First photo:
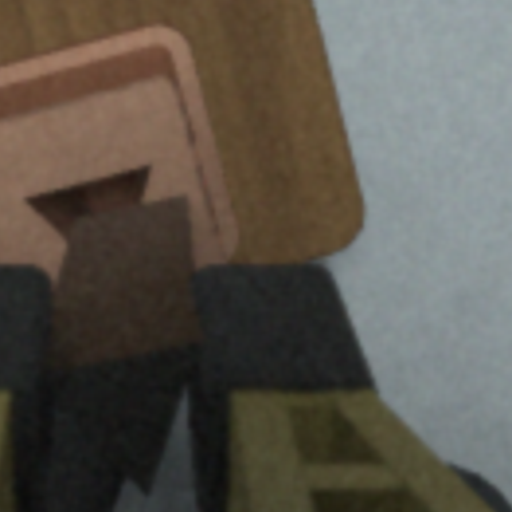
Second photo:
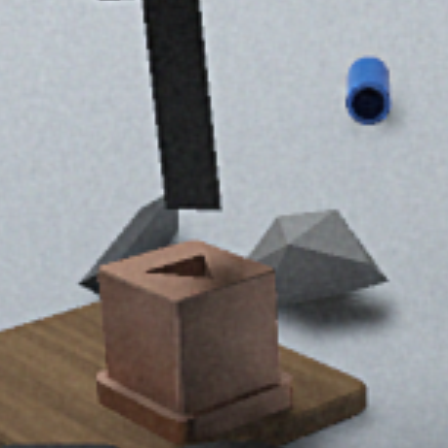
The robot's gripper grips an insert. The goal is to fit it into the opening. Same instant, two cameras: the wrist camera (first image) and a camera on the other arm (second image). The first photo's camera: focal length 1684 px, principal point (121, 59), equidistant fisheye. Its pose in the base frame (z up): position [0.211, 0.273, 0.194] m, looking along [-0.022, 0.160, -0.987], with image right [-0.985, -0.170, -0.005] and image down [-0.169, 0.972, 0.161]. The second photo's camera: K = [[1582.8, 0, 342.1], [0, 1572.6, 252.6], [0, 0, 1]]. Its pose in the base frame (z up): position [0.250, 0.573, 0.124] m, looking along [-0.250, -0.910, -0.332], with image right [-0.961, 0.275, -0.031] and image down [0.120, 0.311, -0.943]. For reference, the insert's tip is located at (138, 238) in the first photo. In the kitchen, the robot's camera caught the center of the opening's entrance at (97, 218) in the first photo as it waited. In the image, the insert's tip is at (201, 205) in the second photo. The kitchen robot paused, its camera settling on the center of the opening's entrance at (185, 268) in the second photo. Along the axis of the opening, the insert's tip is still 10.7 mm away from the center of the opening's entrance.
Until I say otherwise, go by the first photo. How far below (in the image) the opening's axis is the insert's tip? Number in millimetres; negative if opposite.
-0.8

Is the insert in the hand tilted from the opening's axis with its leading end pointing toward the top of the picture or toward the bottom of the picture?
down

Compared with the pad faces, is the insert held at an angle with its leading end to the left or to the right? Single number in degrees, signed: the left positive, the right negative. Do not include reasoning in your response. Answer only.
-1

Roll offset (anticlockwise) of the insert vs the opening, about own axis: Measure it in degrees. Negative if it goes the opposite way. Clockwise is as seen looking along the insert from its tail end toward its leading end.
-3

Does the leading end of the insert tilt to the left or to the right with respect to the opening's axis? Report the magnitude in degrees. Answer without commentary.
right, 1°
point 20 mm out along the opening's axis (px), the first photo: (93, 275)
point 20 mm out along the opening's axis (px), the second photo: (178, 158)
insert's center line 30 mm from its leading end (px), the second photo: (183, 34)
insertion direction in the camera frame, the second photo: [0.03, 0.94, 0.33]
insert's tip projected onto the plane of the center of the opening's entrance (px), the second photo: (205, 262)
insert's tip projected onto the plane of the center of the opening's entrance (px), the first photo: (137, 210)

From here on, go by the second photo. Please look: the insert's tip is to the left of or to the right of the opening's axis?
right

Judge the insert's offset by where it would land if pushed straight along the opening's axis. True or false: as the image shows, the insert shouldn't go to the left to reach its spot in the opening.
False

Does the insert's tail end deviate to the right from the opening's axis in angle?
no

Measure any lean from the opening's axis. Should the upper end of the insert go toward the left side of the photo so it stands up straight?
No

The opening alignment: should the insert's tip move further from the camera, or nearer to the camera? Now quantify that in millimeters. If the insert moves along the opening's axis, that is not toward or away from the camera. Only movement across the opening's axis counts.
nearer, 2.1 mm
